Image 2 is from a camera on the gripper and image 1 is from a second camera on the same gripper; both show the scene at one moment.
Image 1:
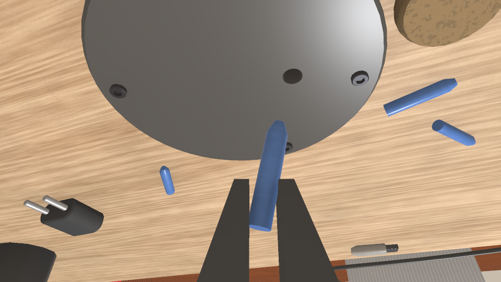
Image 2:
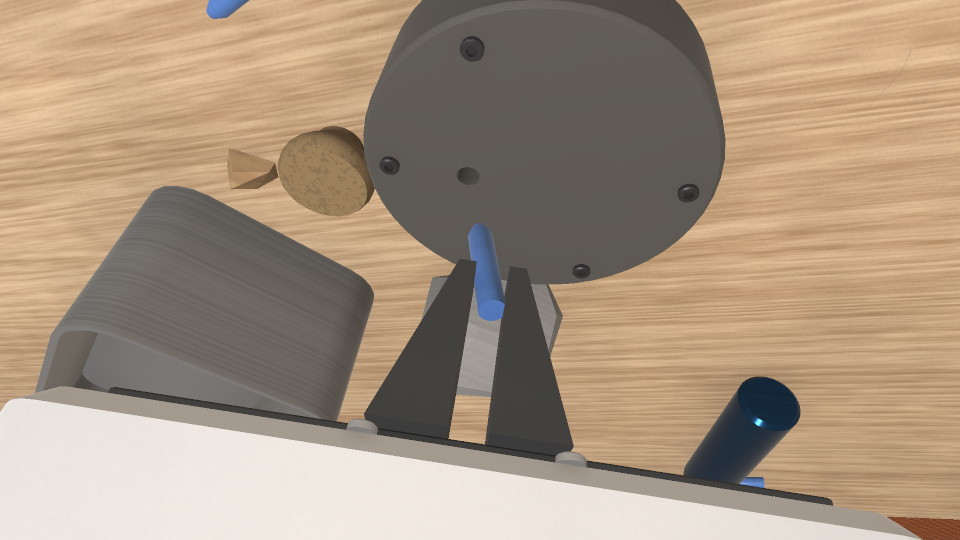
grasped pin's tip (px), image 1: (279, 123)
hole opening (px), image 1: (292, 76)
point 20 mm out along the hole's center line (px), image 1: (298, 122)
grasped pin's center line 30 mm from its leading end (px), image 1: (259, 224)
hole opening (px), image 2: (468, 176)
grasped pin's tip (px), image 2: (478, 227)
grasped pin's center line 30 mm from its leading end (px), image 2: (491, 307)
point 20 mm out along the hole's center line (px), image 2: (457, 227)
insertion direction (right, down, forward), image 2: [0.13, -0.77, 0.63]
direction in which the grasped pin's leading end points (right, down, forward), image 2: [-0.10, -0.64, 0.76]
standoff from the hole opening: 1.98 cm
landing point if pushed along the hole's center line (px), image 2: (487, 177)
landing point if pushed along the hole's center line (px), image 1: (275, 78)
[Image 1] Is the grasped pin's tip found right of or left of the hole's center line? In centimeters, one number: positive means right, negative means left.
-0.56
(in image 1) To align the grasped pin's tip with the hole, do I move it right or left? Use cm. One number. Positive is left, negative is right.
-0.56
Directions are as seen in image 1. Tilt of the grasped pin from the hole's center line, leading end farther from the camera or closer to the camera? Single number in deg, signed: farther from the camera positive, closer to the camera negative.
-10
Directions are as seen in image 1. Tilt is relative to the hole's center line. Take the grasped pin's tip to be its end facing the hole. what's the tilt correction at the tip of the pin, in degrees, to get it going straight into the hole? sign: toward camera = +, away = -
-10°
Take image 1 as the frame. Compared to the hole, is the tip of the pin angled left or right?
Right.
